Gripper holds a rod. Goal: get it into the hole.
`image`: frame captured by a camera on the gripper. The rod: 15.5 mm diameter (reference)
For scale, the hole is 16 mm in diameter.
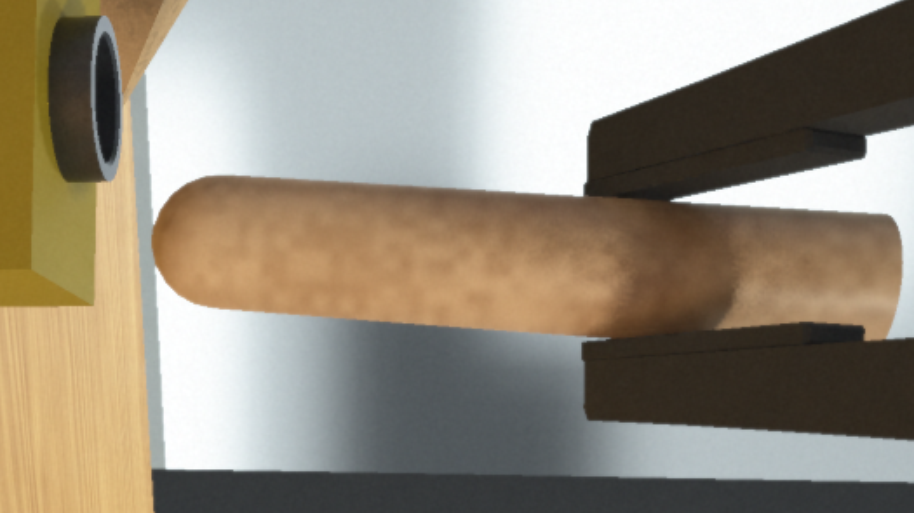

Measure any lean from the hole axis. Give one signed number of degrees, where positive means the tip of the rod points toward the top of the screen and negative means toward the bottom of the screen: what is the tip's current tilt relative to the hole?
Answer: 4
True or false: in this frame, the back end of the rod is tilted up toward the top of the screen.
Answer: False
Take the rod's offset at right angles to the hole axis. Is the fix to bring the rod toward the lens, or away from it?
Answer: Away from the lens, 18 mm.
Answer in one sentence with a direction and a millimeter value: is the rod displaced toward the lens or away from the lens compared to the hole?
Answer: It is displaced 18 mm toward the lens.
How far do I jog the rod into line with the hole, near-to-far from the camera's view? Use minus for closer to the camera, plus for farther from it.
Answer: +18 mm
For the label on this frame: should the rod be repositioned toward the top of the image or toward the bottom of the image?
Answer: Top
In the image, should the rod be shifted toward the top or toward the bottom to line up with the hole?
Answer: Toward the top
